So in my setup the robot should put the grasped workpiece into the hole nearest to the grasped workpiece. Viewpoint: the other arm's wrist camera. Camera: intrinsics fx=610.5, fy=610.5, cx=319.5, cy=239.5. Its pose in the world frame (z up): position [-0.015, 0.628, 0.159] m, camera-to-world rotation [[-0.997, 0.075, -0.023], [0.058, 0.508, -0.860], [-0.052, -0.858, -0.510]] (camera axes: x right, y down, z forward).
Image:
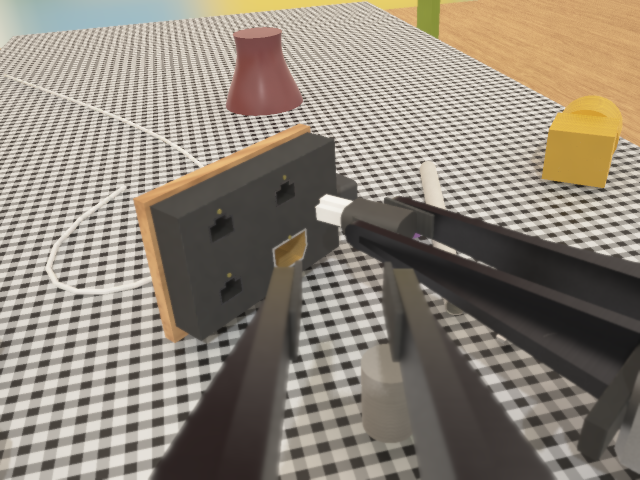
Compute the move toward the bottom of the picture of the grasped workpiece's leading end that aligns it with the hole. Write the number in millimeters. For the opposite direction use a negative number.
-0.2
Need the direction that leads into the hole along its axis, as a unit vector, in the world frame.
[0.73, -0.68, 0.00]
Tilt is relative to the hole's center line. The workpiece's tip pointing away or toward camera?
toward
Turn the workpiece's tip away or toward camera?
away
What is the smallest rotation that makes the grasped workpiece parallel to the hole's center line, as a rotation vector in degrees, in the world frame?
[-1, -1, -4]
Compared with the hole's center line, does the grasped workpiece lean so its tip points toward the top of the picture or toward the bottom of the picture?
Down
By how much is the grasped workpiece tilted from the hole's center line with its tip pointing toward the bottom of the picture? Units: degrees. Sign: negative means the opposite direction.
3
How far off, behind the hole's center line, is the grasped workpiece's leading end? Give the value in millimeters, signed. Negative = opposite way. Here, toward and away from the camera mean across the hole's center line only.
2.3
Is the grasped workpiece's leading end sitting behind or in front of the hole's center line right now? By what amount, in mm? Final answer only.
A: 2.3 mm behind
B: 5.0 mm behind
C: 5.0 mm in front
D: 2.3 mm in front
A
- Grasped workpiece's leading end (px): (323, 207)
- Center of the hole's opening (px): (285, 194)
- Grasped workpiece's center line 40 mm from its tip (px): (402, 228)
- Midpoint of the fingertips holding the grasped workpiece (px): (369, 217)
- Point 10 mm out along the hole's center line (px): (301, 199)
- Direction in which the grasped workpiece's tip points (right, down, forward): [-0.80, -0.24, 0.54]
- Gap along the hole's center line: 21.3 mm
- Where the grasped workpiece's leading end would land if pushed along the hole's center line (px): (288, 195)
